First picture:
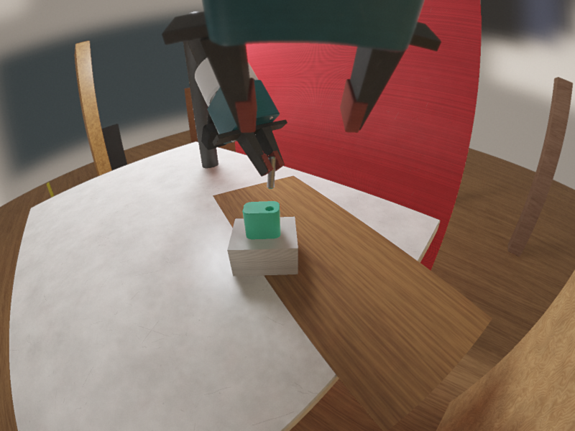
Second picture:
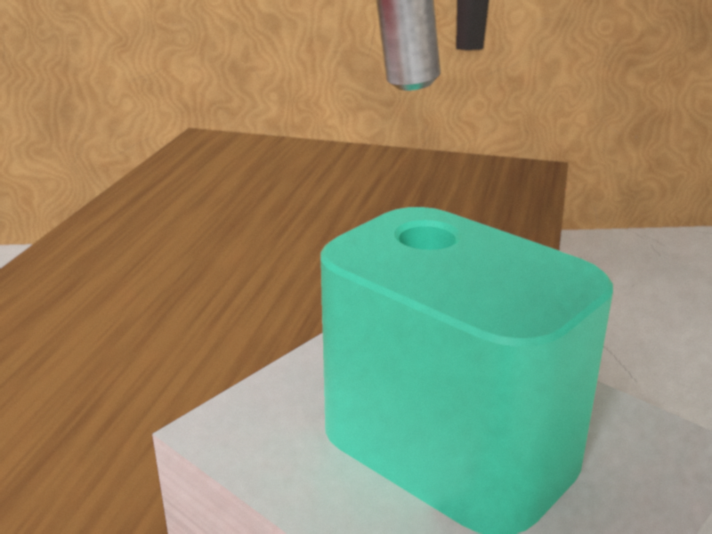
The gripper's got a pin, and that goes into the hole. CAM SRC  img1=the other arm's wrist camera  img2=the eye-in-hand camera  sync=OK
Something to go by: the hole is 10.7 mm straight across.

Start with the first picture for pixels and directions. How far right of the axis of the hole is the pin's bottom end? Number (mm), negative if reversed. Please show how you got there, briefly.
Bottom at [270, 188], hole at [269, 208]
Gap along the axis ≈ 28.3 mm
Pushed straight in, it lands at [271, 207]
Its miss has a component of 2.2 px right
Scale that way ≈ 0.77 px/mm
Offset = 2.2 / 0.77 = 2.9 mm
So: 2.9
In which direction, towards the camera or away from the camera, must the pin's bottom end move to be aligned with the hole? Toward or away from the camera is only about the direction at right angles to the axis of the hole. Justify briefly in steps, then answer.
The first picture: bottom at [270, 188], hole at [269, 208]
The second picture: bottom at [414, 84], hole at [427, 234]
Let g be the gap along the axis, d the offset away from the first picture's camera, and s the offset to the right in the first picture
s ≈ 2.9 mm
In the first picture it looks 25.5 mm out along the axis: 0.87 g + 0.5 d = 25.5
In the second picture it looks 25.3 mm out along the axis: 0.9 g - 0.37 d + 0.24 s = 25.3
Solving: g = 28.2 mm, d = 2.0 mm
So: Towards
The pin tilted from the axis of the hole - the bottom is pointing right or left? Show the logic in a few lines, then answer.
Bottom at [270, 188]
30 mm back along its center line: [271, 165]
If it were straight, that would be at [269, 165]
The difference has a component of 2.8 px right
At about 0.83 px/mm, that's 2.8 / 0.83 = 3.4 mm
Its top leans asin(3.4 / 30) = 7° that way, so its bottom points left
So: Left
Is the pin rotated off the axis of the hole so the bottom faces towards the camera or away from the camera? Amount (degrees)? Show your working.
If it were straight, the pin would be seen about 65° from end-on
It's seen about 70° from end-on
Its top leans 70 - 65 = 5° away from the camera, so its bottom points towards the camera
So: Towards, 5°
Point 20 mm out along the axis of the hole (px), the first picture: [268, 194]
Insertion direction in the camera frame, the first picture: [0.03, 0.85, 0.52]
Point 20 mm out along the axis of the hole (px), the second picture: [432, 131]
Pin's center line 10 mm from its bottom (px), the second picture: [407, 25]
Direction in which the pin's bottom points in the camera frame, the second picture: [0.15, 0.86, 0.48]
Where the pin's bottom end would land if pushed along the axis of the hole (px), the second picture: [409, 233]
